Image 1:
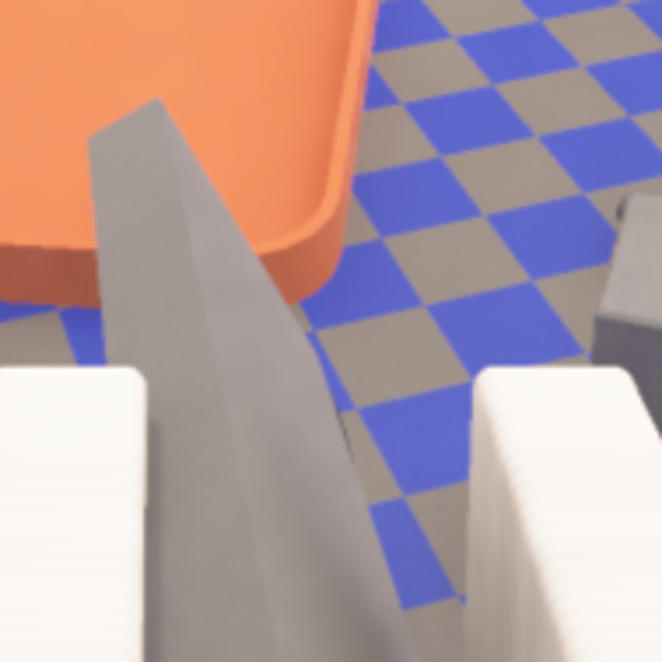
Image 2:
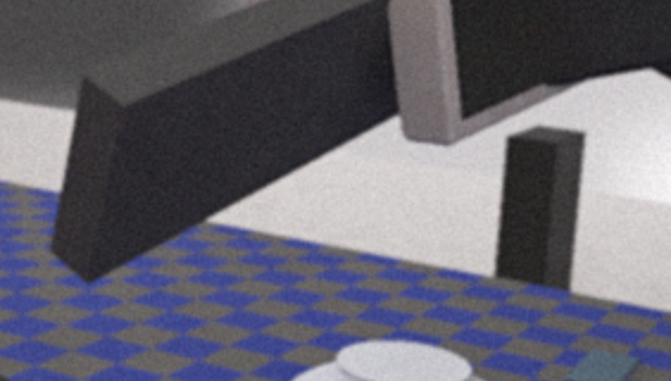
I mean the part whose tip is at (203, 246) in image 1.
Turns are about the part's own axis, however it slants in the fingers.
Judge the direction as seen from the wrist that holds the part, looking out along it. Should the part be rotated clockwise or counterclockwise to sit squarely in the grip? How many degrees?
Clockwise, 30°
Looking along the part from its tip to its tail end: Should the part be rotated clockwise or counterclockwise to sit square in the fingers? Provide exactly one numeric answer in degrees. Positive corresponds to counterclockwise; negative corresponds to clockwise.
30
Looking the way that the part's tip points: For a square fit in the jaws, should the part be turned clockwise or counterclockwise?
Clockwise
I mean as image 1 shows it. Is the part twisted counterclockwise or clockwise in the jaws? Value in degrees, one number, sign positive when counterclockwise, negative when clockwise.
30
